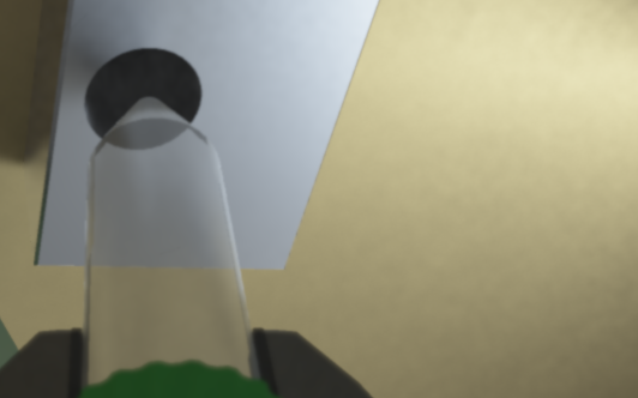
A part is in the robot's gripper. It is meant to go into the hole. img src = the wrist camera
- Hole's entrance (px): [143, 100]
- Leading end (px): [148, 109]
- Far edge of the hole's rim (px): [158, 146]
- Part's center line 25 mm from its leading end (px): [154, 178]
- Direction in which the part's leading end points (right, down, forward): [0.00, -0.58, 0.82]

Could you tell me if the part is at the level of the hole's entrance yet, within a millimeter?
No
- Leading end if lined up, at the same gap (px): [149, 119]
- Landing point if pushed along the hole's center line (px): [142, 91]

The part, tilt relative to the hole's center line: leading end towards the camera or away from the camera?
Away

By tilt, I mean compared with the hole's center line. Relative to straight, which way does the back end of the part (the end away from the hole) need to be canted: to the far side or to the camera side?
Far side

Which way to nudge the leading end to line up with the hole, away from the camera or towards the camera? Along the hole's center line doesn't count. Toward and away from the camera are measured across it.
Away

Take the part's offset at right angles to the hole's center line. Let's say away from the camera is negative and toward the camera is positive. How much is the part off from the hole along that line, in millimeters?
+2.5 mm

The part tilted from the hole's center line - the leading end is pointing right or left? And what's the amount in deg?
8 degrees right
